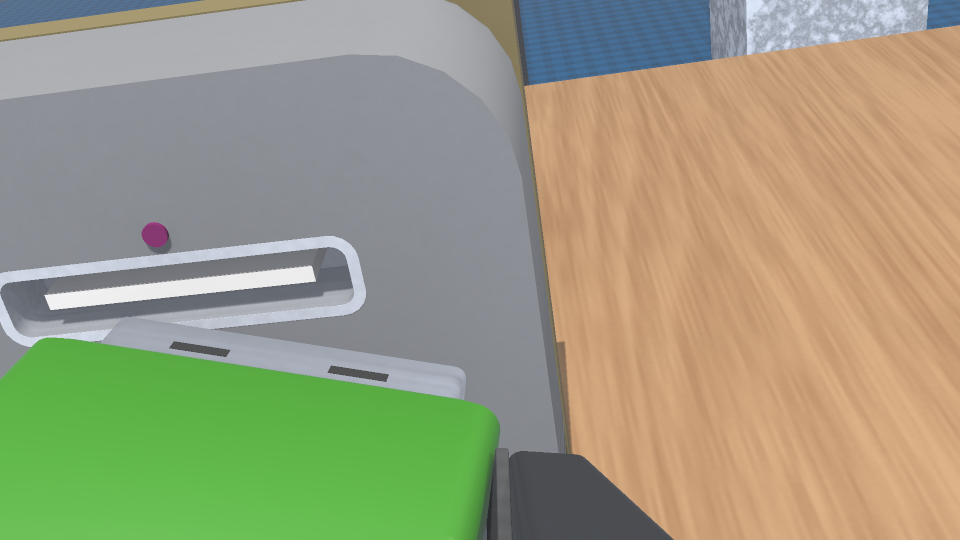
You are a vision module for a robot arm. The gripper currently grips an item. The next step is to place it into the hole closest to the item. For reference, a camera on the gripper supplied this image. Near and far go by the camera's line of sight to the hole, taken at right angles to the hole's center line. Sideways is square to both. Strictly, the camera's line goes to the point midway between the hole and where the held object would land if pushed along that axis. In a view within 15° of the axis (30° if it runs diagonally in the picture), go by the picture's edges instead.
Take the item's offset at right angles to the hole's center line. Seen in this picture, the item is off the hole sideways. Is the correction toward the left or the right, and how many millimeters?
Toward the left, 11 mm
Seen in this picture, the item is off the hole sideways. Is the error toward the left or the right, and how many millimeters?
Toward the right, 11 mm
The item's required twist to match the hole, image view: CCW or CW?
CCW
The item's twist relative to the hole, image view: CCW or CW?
CW
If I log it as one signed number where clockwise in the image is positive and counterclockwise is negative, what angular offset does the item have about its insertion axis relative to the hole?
13°
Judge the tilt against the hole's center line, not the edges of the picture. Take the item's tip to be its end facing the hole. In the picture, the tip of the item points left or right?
right
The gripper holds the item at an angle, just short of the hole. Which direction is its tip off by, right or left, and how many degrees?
Right, 6 degrees
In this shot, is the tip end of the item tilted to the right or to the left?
It's tilted to the right.
